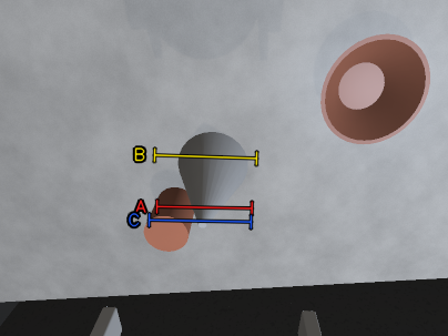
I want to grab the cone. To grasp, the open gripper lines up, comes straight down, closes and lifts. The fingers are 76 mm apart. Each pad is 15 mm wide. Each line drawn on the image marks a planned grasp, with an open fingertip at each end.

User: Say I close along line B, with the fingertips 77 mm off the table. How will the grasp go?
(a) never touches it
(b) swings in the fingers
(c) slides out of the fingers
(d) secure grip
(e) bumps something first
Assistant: a
